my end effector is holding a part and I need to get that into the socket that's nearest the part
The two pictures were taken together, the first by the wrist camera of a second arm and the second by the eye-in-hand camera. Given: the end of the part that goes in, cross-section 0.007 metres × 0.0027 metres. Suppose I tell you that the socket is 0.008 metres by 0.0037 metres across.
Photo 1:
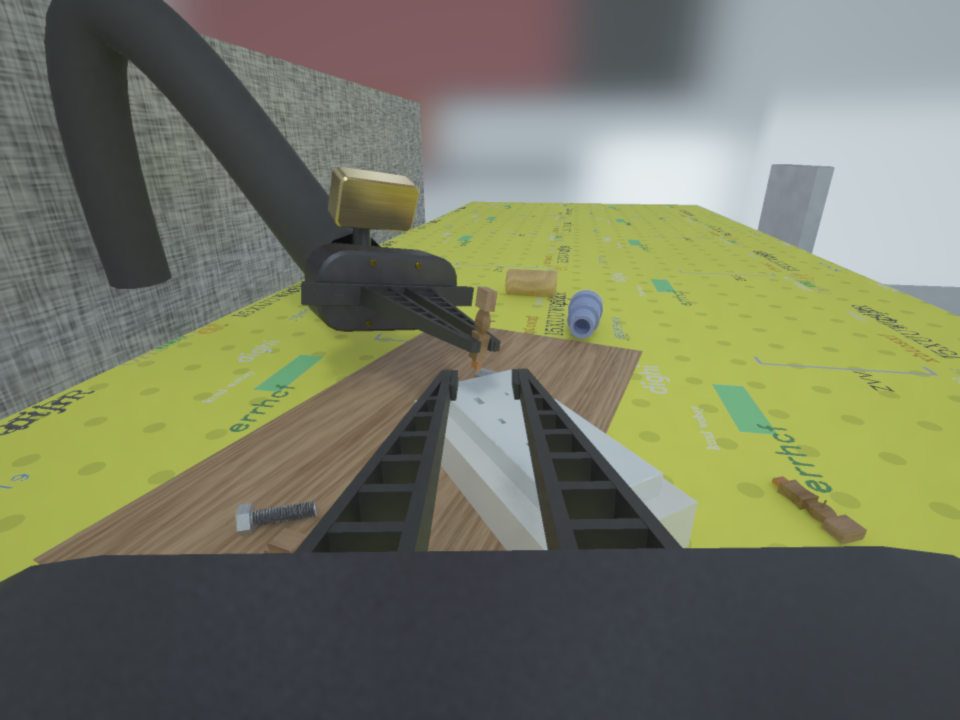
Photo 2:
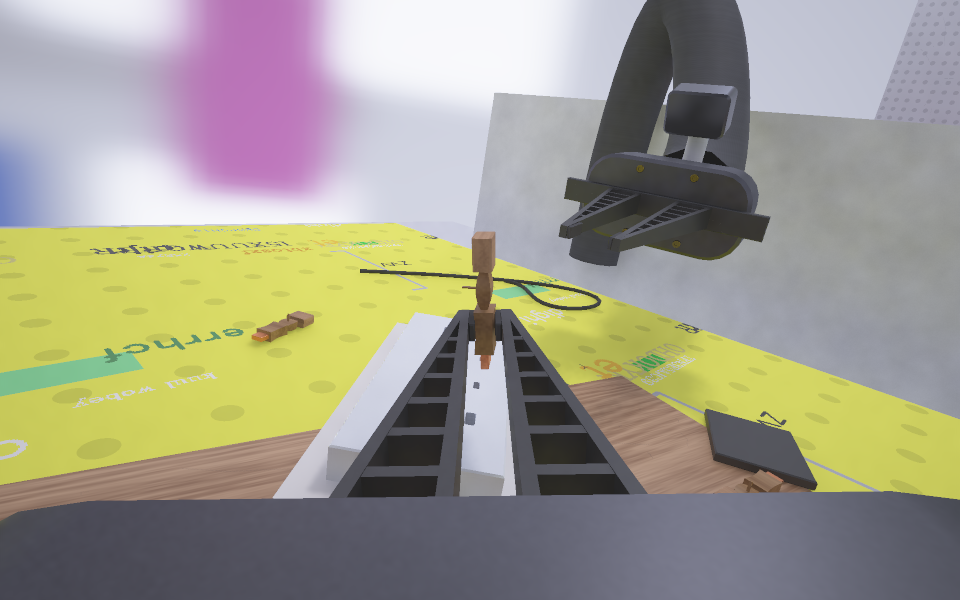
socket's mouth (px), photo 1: (478, 400)
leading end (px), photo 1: (475, 368)
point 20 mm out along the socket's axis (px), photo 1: (478, 368)
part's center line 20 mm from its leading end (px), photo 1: (481, 333)
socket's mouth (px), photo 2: (470, 418)
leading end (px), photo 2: (485, 365)
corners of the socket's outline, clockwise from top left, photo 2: (466, 411), (476, 413), (474, 425), (463, 423)
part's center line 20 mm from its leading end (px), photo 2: (484, 307)
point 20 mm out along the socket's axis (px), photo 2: (478, 366)
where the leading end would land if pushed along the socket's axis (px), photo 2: (476, 418)
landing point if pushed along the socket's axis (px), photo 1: (476, 402)
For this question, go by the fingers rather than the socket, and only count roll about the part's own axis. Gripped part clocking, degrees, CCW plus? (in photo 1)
-7°
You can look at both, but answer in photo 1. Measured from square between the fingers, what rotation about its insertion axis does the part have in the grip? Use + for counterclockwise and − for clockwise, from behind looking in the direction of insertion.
-7°
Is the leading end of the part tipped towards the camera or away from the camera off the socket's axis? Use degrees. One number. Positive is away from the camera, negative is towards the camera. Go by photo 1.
-5
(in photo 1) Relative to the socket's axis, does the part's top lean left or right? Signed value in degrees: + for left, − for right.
-8
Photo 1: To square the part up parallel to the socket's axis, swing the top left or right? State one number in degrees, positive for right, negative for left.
-8
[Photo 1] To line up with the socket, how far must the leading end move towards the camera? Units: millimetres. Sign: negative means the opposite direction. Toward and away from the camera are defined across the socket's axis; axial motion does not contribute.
-2
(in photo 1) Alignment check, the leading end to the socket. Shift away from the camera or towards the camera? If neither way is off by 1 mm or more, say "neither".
away
